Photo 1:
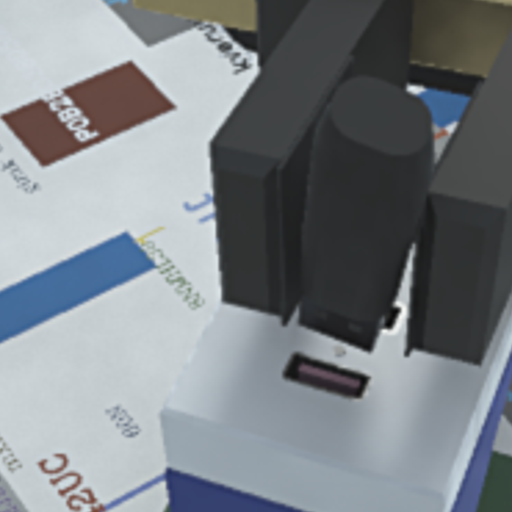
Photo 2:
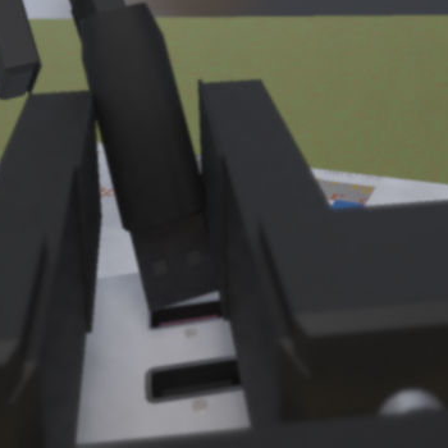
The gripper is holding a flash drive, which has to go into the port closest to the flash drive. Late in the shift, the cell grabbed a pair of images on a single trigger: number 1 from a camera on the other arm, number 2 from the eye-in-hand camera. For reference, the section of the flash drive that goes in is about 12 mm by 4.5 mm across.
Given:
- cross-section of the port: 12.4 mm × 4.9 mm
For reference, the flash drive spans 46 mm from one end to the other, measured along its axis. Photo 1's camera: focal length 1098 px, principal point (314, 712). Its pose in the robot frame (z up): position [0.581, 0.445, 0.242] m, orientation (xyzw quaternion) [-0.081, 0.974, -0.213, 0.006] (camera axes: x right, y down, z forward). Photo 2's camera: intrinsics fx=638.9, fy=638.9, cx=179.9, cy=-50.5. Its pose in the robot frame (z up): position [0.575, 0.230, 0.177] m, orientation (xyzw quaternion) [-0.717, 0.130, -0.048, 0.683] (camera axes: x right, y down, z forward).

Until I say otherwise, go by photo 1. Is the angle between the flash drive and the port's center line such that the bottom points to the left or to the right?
Left
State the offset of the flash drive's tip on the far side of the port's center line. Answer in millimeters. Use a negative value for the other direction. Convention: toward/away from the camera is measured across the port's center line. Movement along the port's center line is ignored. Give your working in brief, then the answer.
Photo 1: bottom at (339, 327), port at (327, 376)
Photo 2: bottom at (186, 296), port at (188, 313)
Let g be the gap along the axis, d the offset away from photo 1's camera, and s the offset to the right in photo 1
s ≈ 1.4 mm
In photo 1 it looks 7.1 mm out along the axis: 0.66 g + 0.75 d = 7.1
In photo 2 it looks 2.4 mm out along the axis: 0.84 g - 0.52 d - 0.17 s = 2.4
Solving: g = 5.8 mm, d = 4.3 mm
So: 4.3
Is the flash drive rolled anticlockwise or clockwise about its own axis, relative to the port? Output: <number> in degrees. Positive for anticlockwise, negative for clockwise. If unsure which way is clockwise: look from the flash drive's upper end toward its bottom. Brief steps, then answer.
Across its bottom, its midline runs from (302, 312) to (376, 342)
Matched to the port, that would run from (302, 312) to (377, 342)
So it's rolled about 0°
So: 0
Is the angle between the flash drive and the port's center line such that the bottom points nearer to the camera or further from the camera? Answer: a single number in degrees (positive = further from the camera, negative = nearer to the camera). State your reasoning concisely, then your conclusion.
Bottom at (339, 327)
30 mm back along its center line: (363, 205)
If it were straight, that would be at (350, 149)
The difference has a component of 46.5 px nearer to the camera
At about 5.73 px/mm, that's 46.5 / 5.73 = 8.1 mm
Its upper end leans asin(8.1 / 30) = 16° that way, so its bottom points further from the camera
So: 16
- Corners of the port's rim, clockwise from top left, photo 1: (295, 353), (371, 376), (360, 400), (283, 376)
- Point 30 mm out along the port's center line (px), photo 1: (335, 213)
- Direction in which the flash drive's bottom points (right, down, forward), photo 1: [-0.08, 0.15, 0.99]
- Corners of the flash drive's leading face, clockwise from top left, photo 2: (149, 302), (221, 280), (224, 290), (148, 313)
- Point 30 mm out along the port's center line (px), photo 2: (168, 135)
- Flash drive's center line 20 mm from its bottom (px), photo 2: (153, 167)
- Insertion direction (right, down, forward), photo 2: [0.11, 0.99, 0.06]
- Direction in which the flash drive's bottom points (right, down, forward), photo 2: [0.26, 0.95, -0.17]
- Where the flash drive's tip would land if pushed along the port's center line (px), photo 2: (190, 331)
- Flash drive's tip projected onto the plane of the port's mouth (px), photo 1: (337, 354)
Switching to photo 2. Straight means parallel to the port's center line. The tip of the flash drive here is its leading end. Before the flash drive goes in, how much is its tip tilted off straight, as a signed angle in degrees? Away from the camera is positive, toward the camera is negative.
-14°
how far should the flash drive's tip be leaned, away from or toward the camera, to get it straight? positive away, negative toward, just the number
+14°
